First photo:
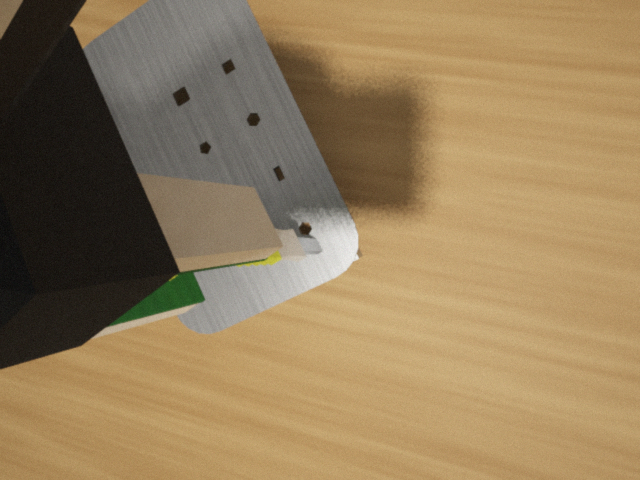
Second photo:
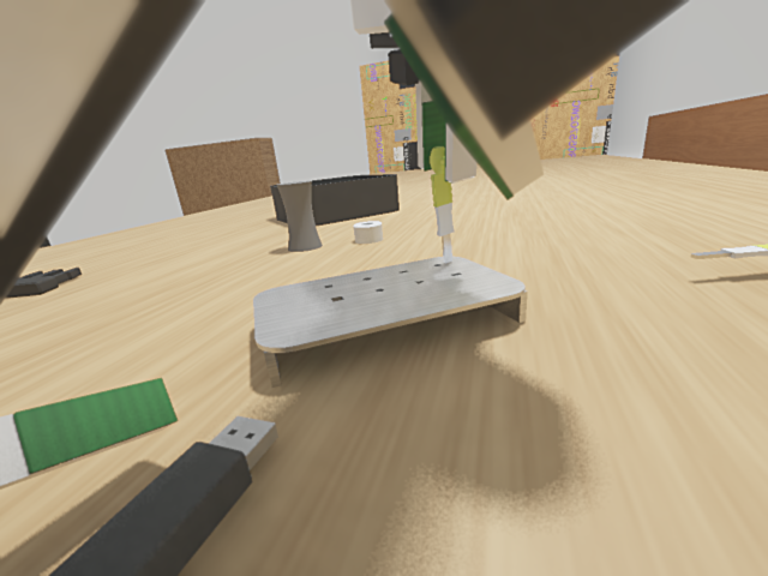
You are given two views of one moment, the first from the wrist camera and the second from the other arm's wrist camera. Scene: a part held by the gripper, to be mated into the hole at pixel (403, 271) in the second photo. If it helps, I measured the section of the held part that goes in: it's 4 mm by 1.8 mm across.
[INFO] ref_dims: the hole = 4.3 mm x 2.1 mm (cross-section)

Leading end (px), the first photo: (317, 246)
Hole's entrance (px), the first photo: (279, 173)
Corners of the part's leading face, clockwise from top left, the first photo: (311, 242), (316, 238), (323, 251), (317, 254)
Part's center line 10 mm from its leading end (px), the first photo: (303, 245)
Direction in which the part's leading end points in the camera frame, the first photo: [0.37, 0.04, 0.93]
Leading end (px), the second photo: (448, 261)
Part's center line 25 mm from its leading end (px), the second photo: (443, 212)
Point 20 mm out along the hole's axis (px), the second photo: (400, 229)
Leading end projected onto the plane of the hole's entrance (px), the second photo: (448, 262)
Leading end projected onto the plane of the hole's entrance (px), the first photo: (317, 246)
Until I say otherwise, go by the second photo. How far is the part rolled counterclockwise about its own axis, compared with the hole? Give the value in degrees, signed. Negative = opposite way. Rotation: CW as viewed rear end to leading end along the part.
4
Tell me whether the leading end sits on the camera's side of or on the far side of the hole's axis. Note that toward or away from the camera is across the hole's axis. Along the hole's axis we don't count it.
Far side
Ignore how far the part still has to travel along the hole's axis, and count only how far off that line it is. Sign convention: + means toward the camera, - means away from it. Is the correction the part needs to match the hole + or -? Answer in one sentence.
The correction is +.
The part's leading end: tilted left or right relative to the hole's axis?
Right
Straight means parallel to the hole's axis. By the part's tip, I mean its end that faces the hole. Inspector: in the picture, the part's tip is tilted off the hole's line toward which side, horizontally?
Right
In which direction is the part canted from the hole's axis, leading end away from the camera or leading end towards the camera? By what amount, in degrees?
10° away
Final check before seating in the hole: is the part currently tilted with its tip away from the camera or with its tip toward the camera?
It is tilted with its tip 10° away from the camera.
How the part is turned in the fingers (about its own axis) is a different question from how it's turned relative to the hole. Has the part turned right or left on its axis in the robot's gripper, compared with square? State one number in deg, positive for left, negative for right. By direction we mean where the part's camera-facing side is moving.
0
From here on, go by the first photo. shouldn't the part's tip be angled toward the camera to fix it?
no
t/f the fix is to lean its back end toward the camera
true
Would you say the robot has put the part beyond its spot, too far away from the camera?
No
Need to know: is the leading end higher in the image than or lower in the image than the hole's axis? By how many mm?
19 mm lower
